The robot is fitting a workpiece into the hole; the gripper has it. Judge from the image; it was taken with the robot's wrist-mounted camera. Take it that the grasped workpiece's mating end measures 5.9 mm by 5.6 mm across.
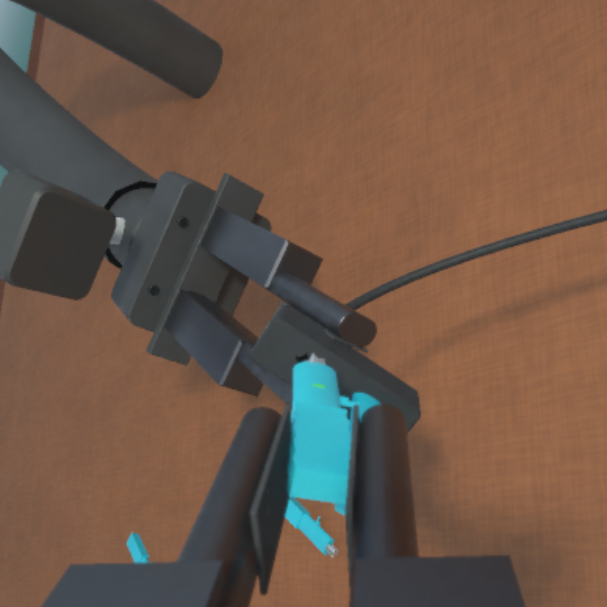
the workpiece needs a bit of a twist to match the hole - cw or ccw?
cw
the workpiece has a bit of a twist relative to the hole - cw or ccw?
ccw
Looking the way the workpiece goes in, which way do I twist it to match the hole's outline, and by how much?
Clockwise, 22°
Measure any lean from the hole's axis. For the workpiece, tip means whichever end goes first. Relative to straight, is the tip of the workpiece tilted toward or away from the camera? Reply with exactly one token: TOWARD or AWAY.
AWAY
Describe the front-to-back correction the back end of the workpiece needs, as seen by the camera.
Leaning away from the camera
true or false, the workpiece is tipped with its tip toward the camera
false
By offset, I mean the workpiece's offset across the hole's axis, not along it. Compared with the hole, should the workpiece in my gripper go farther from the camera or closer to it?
It should go farther from the camera.
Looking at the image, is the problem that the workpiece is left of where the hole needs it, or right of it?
It's right of it.
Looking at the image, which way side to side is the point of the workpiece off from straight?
Left
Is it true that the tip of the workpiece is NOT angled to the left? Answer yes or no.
no
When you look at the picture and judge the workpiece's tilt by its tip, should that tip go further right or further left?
The tip should go further right.
